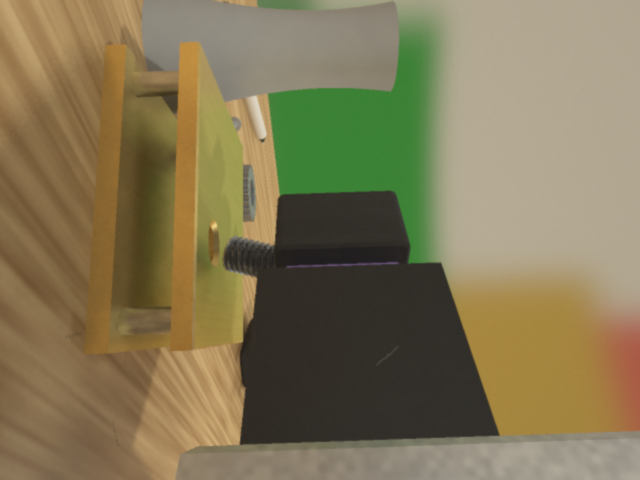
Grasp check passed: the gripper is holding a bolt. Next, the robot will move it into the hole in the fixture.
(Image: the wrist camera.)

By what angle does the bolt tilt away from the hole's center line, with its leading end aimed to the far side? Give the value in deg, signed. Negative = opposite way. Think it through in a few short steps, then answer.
If it were straight, the bolt would be seen about 79° from end-on
It's seen about 66° from end-on
Its rear end leans 79 - 66 = 13° to the near side, so its leading end points to the far side
So: +13
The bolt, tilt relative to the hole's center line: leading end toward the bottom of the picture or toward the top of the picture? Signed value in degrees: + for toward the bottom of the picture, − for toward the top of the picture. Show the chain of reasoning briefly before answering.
Leading end at [230, 253]
10 mm back along its center line: [273, 263]
If it were straight, that would be at [276, 251]
The difference has a component of 11.2 px toward the bottom of the picture
At about 4.67 px/mm, that's 11.2 / 4.67 = 2.4 mm
Its rear end leans asin(2.4 / 10) = 14° that way, so its leading end points toward the top of the picture
So: -14
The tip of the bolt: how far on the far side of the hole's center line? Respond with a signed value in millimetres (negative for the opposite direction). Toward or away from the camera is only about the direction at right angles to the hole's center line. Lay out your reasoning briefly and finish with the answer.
Leading end at [230, 253], hole at [214, 243]
Gap along the axis ≈ 3.0 mm
Pushed straight in, it lands at [216, 253]
Its miss has a component of 2.4 px to the far side
Scale that way ≈ 1.06 px/mm
Offset = 2.4 / 1.06 = 2.3 mm
So: +2.3
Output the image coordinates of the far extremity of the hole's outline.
[218, 243]
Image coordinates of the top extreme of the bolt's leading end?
[234, 235]
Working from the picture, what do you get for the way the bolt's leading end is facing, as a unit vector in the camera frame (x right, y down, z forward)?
[-0.95, -0.21, 0.24]
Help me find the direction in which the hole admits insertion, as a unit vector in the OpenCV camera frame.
[-1.00, 0.03, 0.00]
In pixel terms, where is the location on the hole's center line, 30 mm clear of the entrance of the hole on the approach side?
[355, 238]
